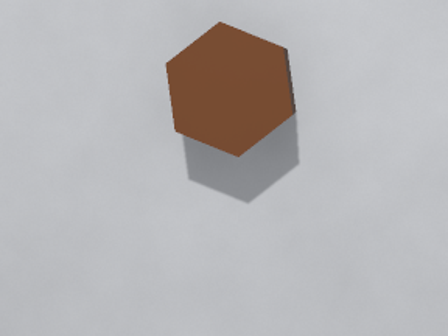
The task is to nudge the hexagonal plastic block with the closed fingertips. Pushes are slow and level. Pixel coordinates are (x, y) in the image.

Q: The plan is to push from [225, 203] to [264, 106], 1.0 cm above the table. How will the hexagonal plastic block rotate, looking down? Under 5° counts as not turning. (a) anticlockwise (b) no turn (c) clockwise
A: a
